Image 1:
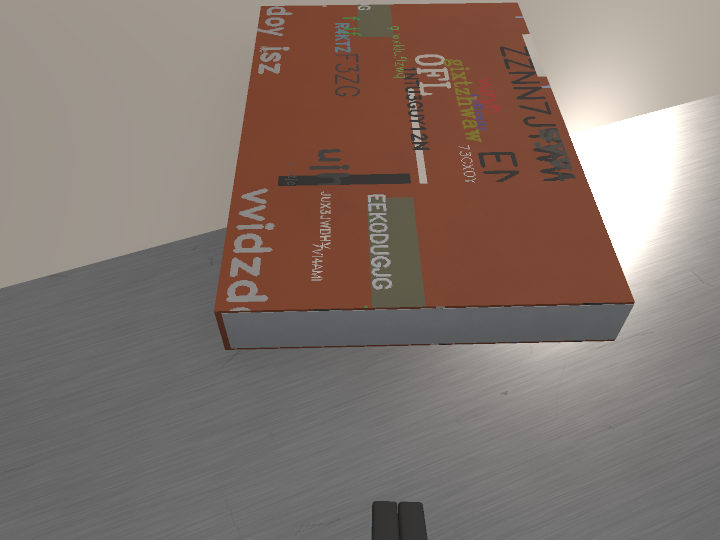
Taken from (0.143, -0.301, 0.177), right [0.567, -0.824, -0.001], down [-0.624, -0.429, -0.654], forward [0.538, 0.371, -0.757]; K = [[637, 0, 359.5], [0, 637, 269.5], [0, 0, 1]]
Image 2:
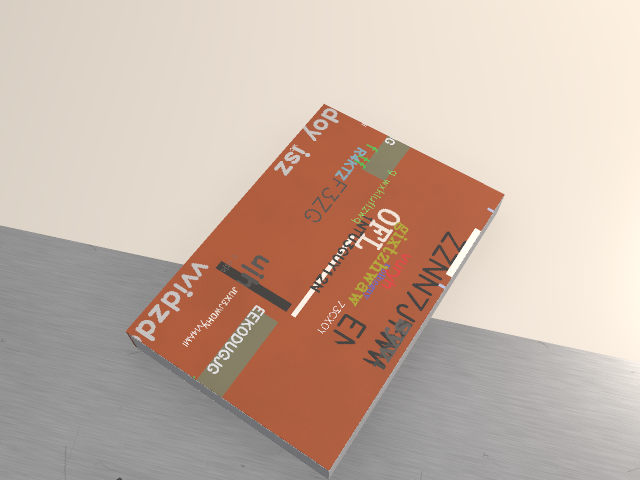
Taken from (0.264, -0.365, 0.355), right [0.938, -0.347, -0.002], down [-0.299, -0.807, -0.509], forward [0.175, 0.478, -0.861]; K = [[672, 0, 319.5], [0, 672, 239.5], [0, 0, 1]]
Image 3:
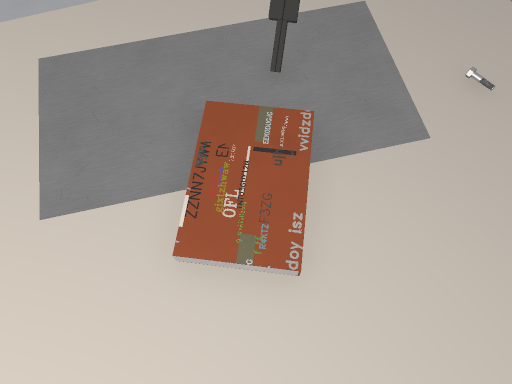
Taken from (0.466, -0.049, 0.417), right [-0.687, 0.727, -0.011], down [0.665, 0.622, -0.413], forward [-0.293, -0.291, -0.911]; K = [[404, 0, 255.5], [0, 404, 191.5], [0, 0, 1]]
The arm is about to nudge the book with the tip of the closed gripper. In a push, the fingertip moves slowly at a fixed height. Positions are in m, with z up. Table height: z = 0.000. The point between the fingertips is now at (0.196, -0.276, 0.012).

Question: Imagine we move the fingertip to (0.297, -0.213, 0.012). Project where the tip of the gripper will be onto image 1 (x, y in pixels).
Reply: (399, 200)

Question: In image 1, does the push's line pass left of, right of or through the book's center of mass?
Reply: Through it

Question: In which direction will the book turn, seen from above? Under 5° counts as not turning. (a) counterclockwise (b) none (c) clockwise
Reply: b
